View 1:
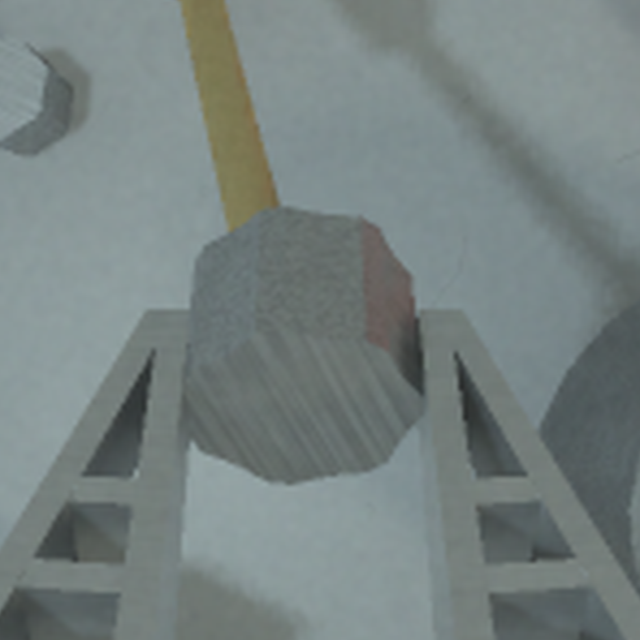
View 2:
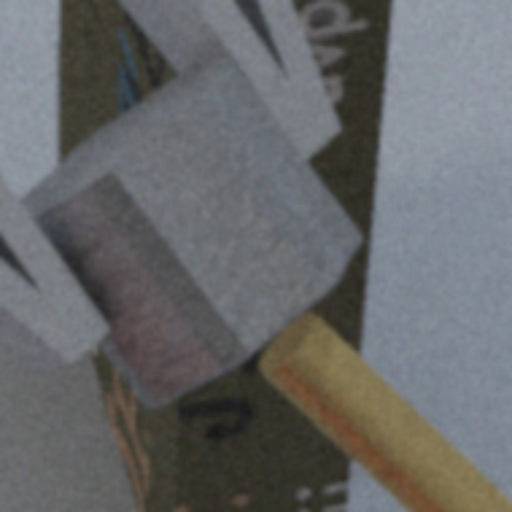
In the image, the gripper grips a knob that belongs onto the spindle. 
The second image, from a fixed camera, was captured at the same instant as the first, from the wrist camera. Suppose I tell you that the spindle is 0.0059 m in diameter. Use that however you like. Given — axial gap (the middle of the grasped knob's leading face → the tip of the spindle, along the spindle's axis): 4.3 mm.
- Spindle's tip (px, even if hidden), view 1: (271, 286)
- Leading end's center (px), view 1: (301, 284)
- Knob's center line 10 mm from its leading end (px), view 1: (301, 360)
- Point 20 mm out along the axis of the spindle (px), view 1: (310, 435)
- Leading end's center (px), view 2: (250, 320)
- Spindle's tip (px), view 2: (287, 342)
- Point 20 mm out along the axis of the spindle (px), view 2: (93, 158)
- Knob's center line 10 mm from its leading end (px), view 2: (168, 210)
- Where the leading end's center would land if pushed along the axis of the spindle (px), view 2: (292, 361)
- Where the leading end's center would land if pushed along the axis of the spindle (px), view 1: (293, 255)
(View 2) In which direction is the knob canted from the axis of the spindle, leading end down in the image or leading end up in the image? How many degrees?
10° down
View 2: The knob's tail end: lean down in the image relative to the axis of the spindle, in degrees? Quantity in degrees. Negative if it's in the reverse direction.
-10
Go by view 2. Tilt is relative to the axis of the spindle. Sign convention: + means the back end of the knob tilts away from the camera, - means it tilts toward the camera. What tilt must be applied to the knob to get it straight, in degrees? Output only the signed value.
-4
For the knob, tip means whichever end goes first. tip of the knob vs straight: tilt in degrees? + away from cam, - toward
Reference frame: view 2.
-4°
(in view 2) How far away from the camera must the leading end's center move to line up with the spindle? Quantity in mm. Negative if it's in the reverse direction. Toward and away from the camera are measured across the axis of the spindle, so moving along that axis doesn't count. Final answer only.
4.2
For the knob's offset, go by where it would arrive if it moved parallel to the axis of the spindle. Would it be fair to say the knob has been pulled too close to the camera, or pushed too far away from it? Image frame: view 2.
pulled
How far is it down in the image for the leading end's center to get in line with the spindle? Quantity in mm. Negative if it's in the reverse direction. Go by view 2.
-0.7
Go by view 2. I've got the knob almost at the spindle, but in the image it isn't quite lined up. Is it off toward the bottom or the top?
bottom
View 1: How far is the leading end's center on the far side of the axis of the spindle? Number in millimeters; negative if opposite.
-3.3
